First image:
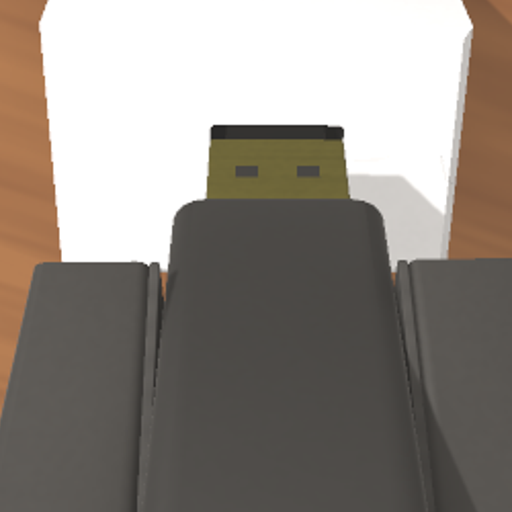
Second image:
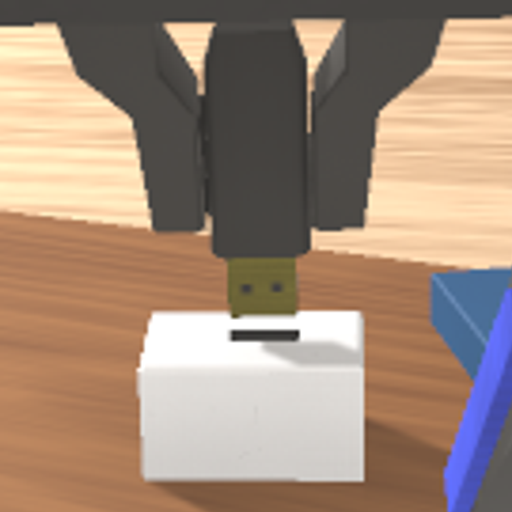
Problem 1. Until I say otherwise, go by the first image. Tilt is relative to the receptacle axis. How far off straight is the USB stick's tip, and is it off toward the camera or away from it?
2.9°, toward the camera
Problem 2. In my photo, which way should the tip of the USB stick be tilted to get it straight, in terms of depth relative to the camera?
Away from the camera
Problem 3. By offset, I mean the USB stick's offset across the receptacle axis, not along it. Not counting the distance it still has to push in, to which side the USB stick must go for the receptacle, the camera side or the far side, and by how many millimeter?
To the far side, 1.0 mm.
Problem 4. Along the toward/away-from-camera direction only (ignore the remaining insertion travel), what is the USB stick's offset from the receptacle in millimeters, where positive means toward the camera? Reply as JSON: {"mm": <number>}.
{"mm": 1.0}
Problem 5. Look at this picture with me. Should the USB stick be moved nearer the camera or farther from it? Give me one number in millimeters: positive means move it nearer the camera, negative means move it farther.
-1.0 mm
